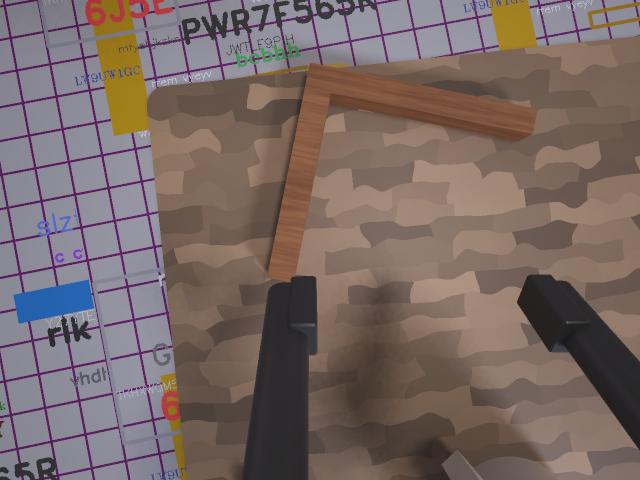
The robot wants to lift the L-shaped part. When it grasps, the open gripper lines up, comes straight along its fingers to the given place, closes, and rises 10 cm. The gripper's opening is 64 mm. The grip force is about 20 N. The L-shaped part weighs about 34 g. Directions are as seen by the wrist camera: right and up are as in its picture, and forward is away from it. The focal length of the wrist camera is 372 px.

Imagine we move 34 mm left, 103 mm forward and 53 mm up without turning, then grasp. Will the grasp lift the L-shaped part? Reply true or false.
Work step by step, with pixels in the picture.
Open fingertips: (260, 176) and (369, 176)
Their height above the table: 9 mm
Way in: clear.
The fingers overlap it by 10 mm from their tips.
Width at the pads: 16 mm
Once gripped, the pads press on it head-on.
Weight: about 34 g
Center of mass: (364, 140)
The pads can hold that.
Answer: true

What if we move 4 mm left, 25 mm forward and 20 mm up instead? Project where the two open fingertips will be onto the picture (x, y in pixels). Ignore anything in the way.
(307, 227) and (475, 227)

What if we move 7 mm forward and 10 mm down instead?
(316, 318) and (509, 316)

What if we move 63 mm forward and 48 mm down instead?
(317, 373) and (450, 372)

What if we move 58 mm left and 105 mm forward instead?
(220, 266) and (328, 265)
